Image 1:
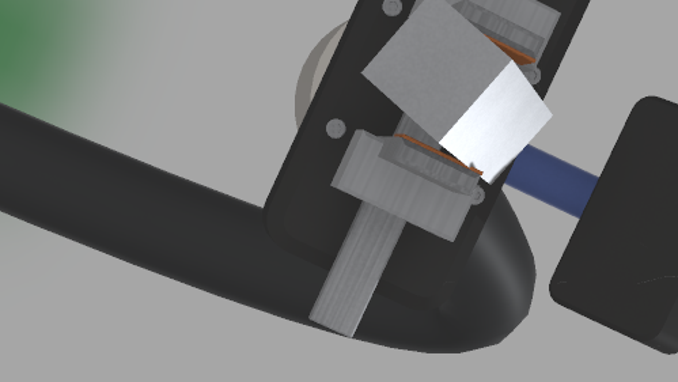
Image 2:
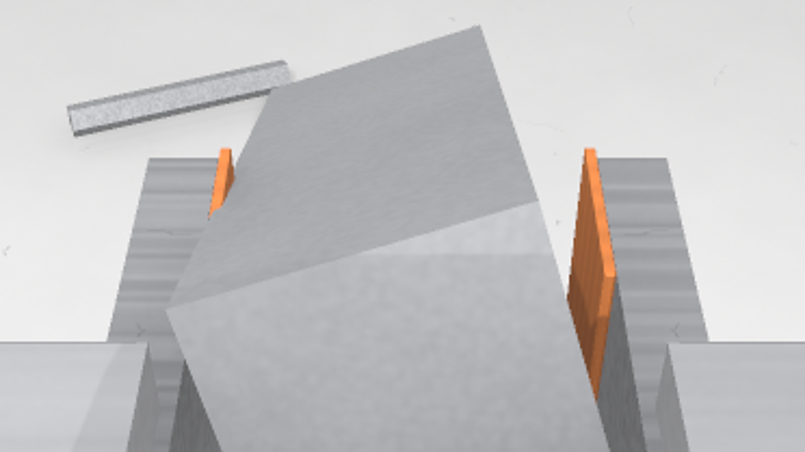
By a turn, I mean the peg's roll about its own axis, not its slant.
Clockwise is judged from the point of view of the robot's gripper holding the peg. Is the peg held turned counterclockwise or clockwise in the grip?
counterclockwise
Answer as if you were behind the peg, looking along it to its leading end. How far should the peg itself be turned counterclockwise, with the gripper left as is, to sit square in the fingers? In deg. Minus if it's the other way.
-17
